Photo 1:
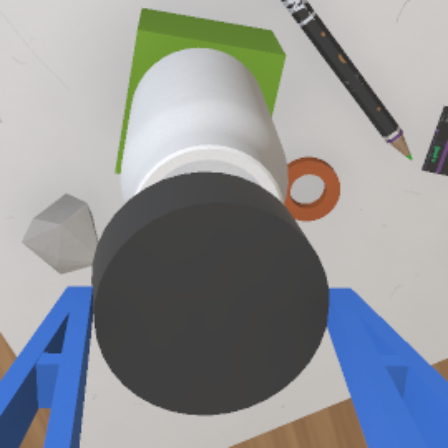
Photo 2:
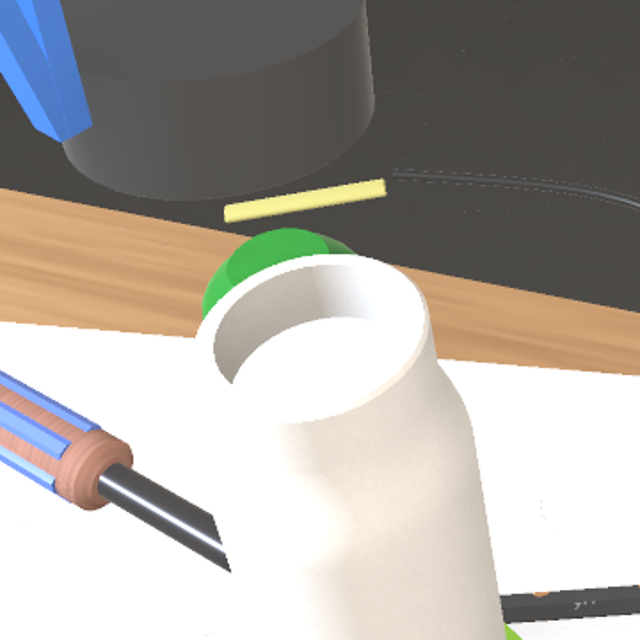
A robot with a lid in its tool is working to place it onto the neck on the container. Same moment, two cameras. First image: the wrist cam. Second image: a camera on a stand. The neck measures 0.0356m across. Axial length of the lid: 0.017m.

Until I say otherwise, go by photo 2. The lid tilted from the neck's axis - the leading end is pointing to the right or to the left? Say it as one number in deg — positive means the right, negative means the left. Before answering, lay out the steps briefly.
Leading end at (221, 116)
10 mm back along its center line: (211, 50)
If it were straight, that would be at (205, 54)
The difference has a component of 6.5 px to the right
At about 7.87 px/mm, that's 6.5 / 7.87 = 0.8 mm
Its back end leans asin(0.8 / 10) = 5° that way, so its leading end points to the left
Answer: -5
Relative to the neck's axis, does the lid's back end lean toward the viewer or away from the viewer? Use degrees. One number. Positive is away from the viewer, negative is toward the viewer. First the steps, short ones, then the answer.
Leading end at (221, 116)
10 mm back along its center line: (211, 50)
If it were straight, that would be at (205, 54)
The difference has a component of 2.6 px away from the viewer
At about 3.94 px/mm, that's 2.6 / 3.94 = 0.7 mm
Its back end leans asin(0.7 / 10) = 4° that way, so its leading end points toward the viewer
Answer: 4
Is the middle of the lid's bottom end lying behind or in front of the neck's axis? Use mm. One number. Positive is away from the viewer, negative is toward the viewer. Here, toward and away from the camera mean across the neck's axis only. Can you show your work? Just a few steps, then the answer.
Photo 2: leading end at (221, 116), neck at (311, 329)
Photo 1: leading end at (199, 275), neck at (207, 221)
Let g be the gap along the axis, d the offset away from photo 2's camera, and s the offset to the right in photo 2
s ≈ -4.8 mm
In photo 2 it looks 30.6 mm out along the axis: 0.74 g + 0.67 d + 0.01 s = 30.6
In photo 1 it looks 10.1 mm out along the axis: 0.36 g - 0.71 d + 0.6 s = 10.1
Solving: g = 39.7 mm, d = 1.9 mm
Answer: 1.9
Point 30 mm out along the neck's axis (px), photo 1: (212, 275)
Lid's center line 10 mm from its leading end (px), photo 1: (207, 298)
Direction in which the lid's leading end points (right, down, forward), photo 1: [-0.07, -0.43, 0.90]
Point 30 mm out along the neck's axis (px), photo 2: (273, 172)
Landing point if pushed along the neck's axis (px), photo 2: (277, 329)
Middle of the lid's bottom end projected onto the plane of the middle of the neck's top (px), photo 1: (195, 203)
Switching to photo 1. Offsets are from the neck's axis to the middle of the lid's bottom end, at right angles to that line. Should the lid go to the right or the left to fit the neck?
It should go to the right.
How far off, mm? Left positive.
2.5 mm
